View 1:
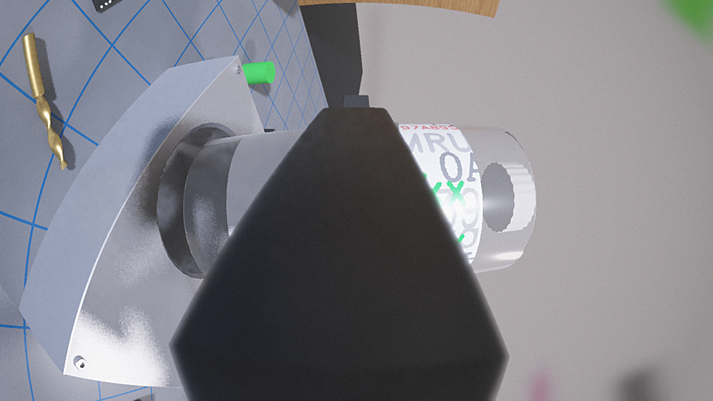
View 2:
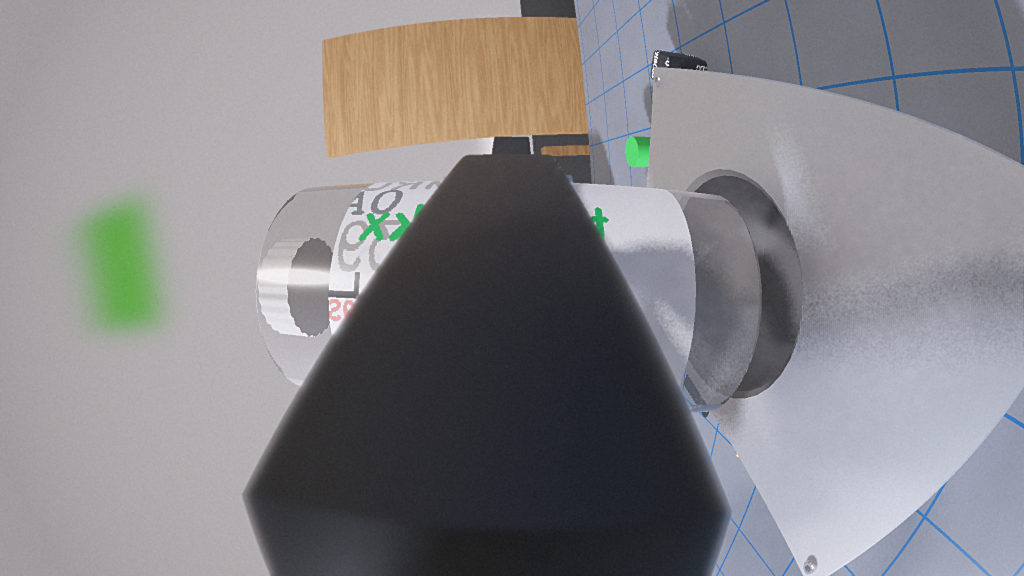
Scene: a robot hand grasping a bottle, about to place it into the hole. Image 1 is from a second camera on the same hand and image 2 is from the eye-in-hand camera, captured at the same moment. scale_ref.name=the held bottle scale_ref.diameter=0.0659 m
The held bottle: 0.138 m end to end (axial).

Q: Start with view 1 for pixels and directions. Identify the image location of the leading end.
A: [221, 213]

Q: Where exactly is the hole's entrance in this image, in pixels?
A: [214, 201]

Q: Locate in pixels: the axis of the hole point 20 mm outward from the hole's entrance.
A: [248, 206]

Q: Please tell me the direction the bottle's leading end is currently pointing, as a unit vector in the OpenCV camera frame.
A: [-1.00, 0.06, -0.03]

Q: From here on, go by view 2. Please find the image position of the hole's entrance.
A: [720, 285]

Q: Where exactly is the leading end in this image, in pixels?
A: [708, 303]

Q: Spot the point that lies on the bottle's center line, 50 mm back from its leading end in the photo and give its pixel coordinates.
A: [548, 297]

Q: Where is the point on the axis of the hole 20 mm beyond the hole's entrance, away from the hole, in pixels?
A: [669, 292]

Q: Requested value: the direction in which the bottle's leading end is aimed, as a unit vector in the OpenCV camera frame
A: [1.00, 0.04, -0.07]

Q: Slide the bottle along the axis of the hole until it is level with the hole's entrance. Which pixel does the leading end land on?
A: [729, 299]

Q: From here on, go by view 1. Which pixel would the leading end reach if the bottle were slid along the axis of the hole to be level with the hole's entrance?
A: [207, 210]

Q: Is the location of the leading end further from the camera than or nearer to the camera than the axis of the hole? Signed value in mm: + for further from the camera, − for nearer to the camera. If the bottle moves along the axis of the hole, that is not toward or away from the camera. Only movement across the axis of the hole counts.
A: -4

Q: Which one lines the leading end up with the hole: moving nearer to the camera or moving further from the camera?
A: Further

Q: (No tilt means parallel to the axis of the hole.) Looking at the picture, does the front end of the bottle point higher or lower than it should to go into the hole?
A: lower

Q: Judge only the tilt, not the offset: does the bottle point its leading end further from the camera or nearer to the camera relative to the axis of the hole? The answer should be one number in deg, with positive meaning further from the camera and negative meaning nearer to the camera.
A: -8

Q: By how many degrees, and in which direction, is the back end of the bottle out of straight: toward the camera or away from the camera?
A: 8°, away from the camera

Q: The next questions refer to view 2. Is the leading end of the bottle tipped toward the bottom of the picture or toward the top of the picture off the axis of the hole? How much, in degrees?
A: Down, 9 degrees

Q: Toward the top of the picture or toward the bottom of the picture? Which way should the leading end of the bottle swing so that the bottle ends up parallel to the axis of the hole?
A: Up

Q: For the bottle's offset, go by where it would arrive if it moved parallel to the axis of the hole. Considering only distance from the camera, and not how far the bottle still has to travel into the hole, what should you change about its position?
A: Move it farther from the camera

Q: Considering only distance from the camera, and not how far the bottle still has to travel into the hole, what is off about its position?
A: It is too close to the camera
